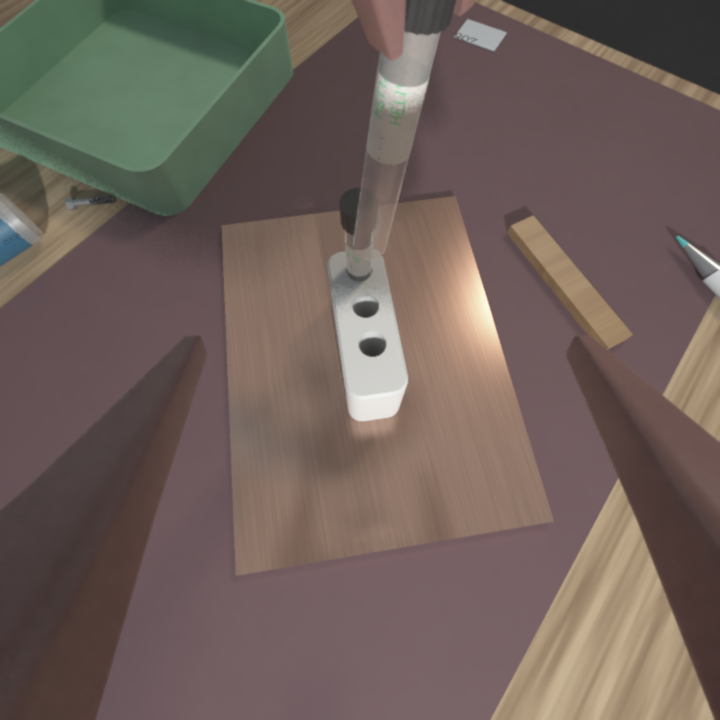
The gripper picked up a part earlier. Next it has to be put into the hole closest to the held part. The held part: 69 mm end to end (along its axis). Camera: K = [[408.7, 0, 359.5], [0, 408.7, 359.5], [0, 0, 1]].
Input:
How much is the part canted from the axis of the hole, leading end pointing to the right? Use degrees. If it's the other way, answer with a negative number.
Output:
-6.4
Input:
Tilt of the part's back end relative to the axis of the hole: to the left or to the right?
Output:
Right
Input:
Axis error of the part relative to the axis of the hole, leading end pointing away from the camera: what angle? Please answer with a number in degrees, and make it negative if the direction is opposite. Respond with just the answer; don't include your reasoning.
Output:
-4.0
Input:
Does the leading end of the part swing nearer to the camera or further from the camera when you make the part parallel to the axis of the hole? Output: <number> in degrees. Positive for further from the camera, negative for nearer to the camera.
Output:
4.0
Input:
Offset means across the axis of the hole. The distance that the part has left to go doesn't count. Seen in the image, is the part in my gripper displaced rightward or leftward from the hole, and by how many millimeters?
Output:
Rightward, 0.7 mm
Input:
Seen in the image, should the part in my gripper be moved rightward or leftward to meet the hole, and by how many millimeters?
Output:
Leftward, 0.7 mm
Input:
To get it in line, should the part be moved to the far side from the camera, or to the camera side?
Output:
To the far side from the camera, 1.0 mm.
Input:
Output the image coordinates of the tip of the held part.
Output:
[369, 247]
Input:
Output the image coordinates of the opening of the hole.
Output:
[365, 305]
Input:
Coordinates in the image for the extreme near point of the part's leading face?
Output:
[368, 259]
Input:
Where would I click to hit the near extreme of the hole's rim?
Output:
[365, 317]
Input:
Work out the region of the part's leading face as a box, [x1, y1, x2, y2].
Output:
[354, 236, 383, 259]
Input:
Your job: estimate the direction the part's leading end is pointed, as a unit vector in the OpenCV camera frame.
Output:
[-0.11, 0.42, 0.90]
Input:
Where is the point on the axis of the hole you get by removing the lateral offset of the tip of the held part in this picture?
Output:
[366, 244]
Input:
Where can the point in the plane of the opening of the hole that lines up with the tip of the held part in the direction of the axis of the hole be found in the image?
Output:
[367, 308]
